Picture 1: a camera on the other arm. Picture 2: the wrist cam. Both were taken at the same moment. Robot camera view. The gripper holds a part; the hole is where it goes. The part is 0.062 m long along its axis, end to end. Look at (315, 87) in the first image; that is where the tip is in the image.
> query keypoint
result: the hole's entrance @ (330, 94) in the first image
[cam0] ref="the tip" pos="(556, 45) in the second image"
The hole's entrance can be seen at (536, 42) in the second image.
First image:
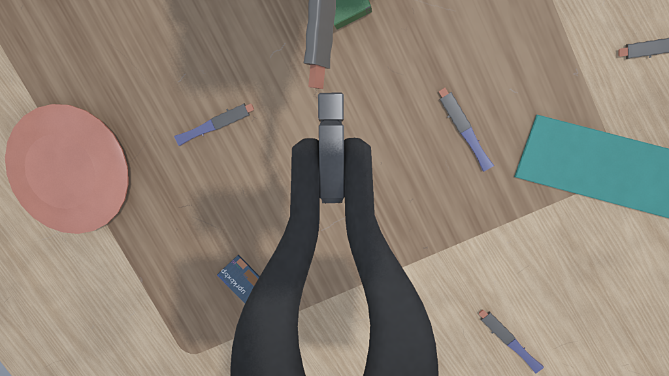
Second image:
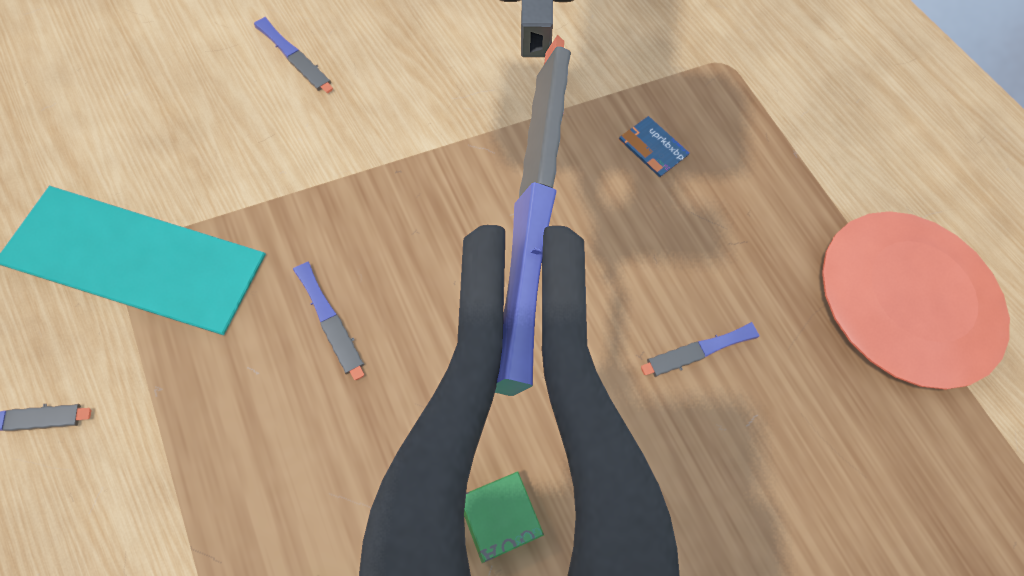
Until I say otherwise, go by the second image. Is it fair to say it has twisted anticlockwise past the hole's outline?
No

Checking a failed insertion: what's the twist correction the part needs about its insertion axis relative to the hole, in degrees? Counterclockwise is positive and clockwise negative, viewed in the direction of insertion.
22°

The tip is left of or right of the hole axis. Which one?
right

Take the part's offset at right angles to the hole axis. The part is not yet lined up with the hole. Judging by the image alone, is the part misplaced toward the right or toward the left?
Toward the right

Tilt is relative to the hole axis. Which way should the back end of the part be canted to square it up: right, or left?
It should be canted right.

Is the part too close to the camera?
Yes.

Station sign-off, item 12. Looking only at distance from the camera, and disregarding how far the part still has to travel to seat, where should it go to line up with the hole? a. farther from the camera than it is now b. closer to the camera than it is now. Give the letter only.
a

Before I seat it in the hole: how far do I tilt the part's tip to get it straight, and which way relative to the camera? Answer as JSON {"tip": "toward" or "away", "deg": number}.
{"tip": "toward", "deg": 6}

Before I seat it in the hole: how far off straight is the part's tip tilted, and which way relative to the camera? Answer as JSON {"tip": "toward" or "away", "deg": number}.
{"tip": "away", "deg": 6}
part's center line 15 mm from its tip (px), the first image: (321, 16)
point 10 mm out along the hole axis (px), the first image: (330, 48)
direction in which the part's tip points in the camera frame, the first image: [-0.10, 0.98, 0.19]
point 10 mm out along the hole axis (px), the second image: (536, 90)
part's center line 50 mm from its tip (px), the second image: (519, 308)
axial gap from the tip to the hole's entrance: 1.4 mm
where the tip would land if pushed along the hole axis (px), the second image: (556, 38)
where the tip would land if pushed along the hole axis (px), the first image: (315, 94)

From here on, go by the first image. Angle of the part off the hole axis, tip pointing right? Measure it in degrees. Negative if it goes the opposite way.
-6

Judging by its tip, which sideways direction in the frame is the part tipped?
Left
